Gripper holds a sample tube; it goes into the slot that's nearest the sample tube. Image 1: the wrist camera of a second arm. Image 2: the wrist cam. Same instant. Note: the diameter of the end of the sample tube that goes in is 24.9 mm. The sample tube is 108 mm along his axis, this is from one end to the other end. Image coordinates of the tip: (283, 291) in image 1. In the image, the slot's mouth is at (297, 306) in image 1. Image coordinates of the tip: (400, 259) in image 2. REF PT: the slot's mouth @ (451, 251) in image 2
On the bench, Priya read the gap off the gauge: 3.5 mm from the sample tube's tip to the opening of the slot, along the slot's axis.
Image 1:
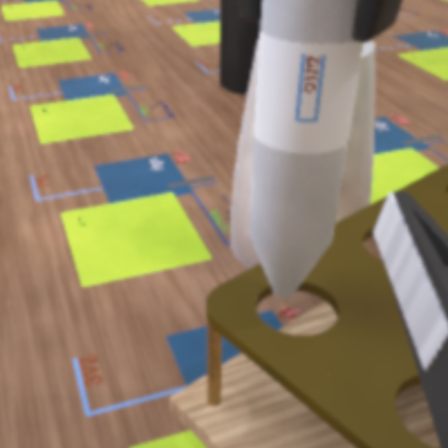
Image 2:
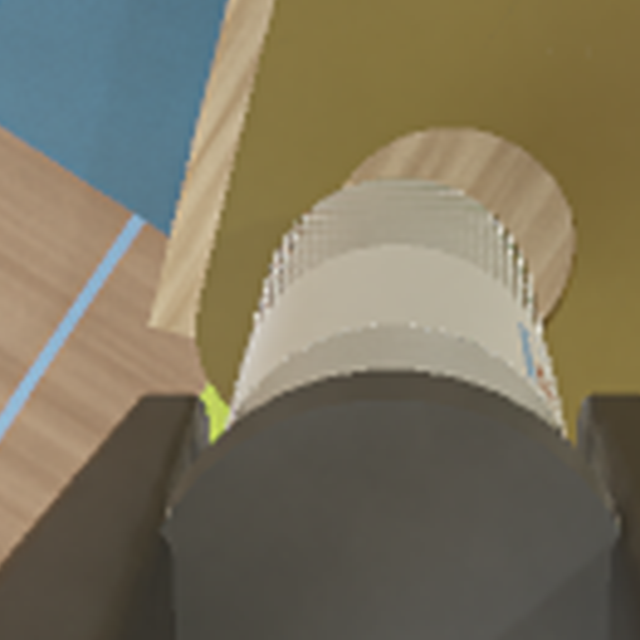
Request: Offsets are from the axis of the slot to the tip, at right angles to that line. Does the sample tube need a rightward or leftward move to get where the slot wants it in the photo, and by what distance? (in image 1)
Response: Rightward, 4.7 mm

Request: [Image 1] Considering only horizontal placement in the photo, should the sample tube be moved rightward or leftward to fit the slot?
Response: It should be moved rightward.

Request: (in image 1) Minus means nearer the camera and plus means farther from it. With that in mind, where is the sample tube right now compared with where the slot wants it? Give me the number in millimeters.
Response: +2.2 mm

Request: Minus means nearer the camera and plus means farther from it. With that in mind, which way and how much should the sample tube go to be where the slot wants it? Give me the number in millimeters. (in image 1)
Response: -2.2 mm

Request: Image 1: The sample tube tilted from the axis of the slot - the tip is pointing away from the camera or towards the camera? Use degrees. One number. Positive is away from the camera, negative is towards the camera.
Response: -2

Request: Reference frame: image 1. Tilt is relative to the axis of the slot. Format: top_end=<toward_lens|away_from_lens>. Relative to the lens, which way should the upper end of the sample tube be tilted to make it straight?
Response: top_end=toward_lens

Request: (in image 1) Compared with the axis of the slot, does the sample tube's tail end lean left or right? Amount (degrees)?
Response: 1° right

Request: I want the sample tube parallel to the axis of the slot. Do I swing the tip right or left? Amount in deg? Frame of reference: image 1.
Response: 1° right
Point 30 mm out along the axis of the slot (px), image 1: (305, 227)
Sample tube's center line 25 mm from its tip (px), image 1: (290, 224)
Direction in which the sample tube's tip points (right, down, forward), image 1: [0.00, 0.83, 0.56]
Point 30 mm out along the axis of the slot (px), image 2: (457, 331)
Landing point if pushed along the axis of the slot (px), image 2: (400, 251)
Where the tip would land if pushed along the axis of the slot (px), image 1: (282, 300)

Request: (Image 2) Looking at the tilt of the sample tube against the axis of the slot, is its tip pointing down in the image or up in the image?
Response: Down

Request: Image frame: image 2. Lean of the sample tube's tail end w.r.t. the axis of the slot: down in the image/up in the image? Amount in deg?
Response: 2° up
